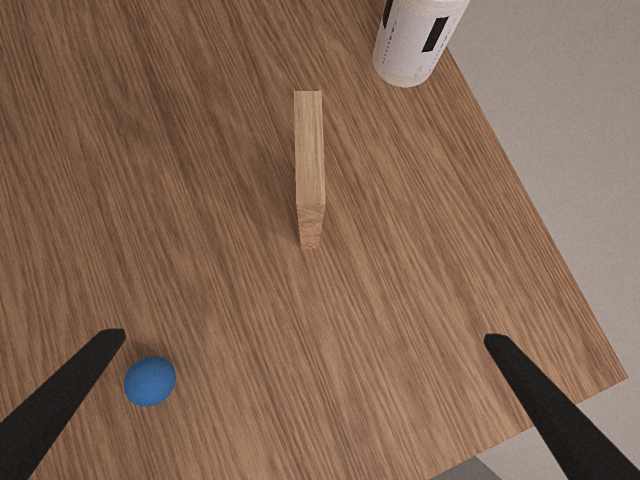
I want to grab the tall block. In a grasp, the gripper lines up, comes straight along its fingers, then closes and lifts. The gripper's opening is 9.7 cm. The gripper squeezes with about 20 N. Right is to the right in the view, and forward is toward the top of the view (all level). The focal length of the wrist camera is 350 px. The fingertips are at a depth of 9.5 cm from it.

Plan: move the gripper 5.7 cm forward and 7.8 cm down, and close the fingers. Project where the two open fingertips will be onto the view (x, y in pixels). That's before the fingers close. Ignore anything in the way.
[215, 206] and [402, 211]

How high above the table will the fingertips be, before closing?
9.4 cm

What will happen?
It's held firmly, and lifts cleanly.

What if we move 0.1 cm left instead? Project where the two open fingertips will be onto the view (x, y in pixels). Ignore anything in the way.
[121, 333] and [479, 338]

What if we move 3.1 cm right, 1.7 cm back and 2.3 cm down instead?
[253, 382] and [546, 384]
